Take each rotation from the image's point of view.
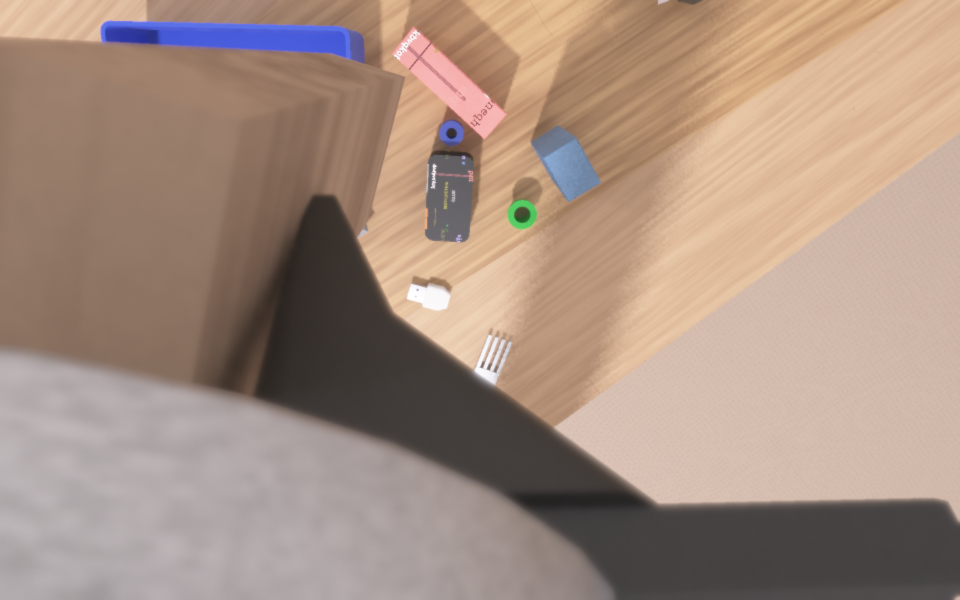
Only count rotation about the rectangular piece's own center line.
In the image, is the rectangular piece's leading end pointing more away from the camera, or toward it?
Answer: Away

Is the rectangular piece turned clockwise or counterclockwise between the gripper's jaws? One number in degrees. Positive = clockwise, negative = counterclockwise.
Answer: +16
